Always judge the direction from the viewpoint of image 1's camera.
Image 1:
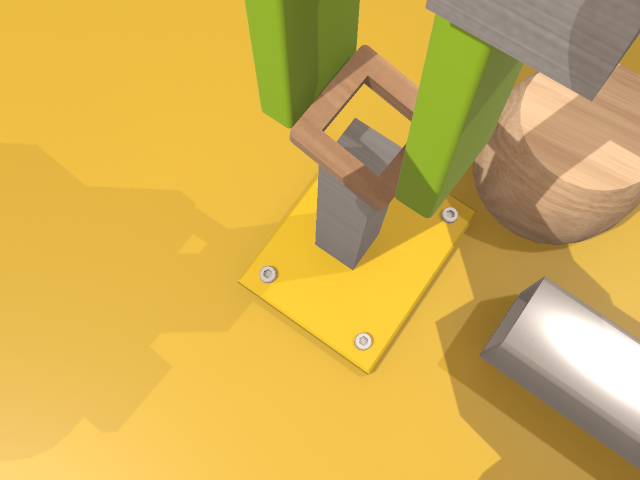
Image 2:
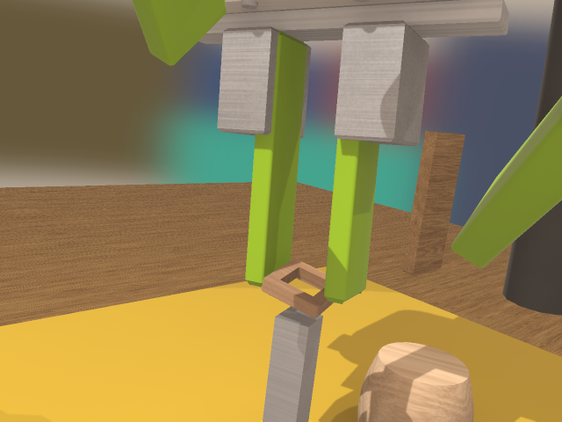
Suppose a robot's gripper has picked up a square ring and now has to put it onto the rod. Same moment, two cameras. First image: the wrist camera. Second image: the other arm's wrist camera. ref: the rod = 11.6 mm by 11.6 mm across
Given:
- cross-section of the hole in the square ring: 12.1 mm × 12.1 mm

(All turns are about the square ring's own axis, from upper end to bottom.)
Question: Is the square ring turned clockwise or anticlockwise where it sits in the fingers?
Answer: Clockwise
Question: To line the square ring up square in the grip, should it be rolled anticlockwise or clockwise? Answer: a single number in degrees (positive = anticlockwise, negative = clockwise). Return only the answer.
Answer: 3
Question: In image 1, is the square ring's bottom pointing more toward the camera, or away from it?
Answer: Away
